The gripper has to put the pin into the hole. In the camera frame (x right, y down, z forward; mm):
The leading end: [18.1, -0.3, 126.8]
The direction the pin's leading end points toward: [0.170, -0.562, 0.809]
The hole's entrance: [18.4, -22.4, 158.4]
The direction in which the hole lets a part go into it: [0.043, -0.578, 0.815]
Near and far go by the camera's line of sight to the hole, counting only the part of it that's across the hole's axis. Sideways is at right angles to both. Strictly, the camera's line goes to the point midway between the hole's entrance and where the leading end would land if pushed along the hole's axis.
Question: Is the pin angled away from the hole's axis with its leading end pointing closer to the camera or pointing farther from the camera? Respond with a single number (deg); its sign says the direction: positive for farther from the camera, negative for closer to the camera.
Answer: +1.8

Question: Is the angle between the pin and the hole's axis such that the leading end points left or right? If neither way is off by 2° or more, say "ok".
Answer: right

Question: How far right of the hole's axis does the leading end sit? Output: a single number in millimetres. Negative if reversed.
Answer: +1
